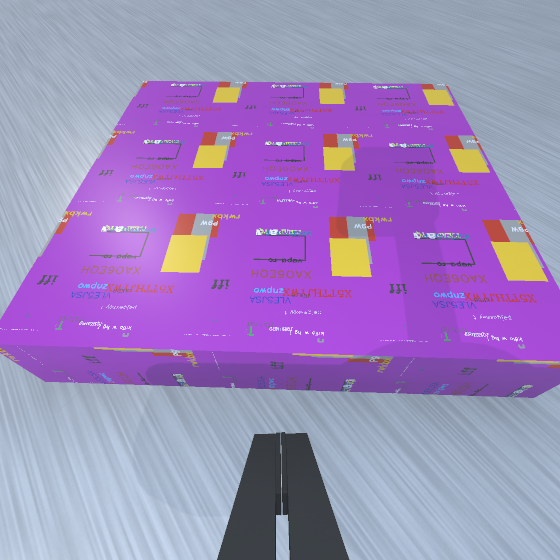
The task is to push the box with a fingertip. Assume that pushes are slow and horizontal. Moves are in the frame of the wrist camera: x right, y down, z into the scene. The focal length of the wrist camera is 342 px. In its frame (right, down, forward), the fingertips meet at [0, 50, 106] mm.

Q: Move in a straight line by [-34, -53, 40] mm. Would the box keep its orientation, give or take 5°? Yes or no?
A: No
